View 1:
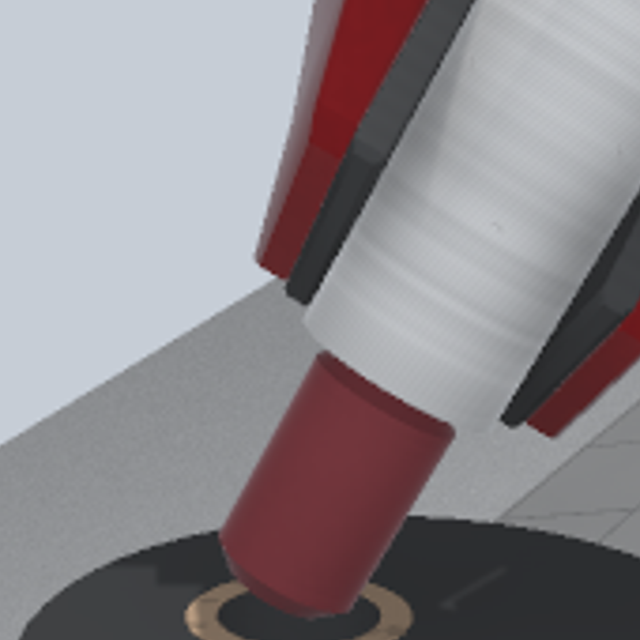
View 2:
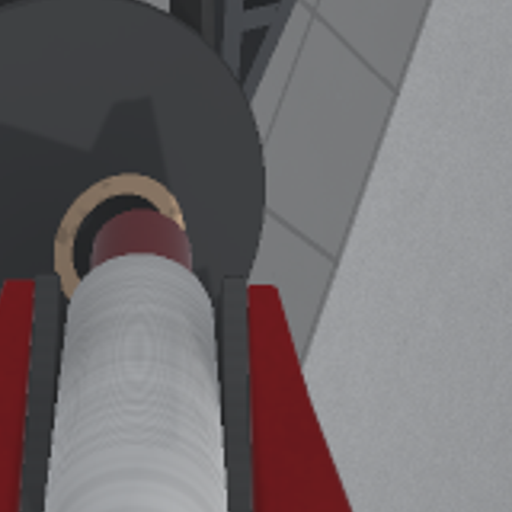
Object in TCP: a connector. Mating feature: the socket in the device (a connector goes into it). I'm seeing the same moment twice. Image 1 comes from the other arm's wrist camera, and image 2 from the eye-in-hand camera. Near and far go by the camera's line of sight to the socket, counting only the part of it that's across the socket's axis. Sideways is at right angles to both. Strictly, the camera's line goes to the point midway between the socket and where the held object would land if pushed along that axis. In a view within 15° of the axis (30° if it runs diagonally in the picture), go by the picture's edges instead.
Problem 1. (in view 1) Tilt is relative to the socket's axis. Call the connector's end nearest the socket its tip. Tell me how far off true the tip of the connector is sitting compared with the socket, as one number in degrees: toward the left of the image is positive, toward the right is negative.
28.8°
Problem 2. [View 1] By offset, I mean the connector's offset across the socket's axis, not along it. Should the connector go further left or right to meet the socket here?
right
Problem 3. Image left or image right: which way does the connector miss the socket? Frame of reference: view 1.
Image left
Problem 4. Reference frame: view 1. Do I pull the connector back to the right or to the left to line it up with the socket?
right
